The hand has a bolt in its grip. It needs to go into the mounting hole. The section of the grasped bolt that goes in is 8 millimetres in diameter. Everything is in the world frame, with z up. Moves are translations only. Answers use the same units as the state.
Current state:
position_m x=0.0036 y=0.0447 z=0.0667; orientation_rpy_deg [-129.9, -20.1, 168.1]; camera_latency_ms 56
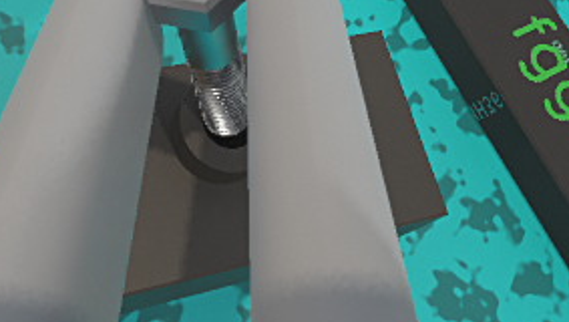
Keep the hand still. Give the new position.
x=0.0036 y=0.0447 z=0.0667
